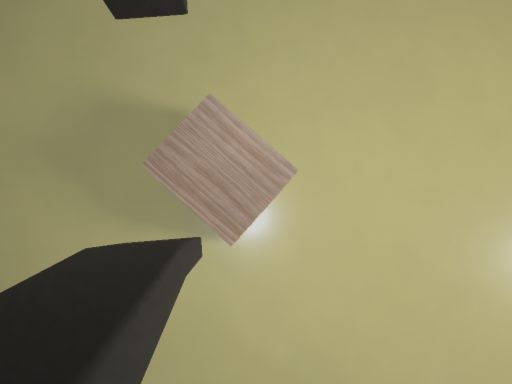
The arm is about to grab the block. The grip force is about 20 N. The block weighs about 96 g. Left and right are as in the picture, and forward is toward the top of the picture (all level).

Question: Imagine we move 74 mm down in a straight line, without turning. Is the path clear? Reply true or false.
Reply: true
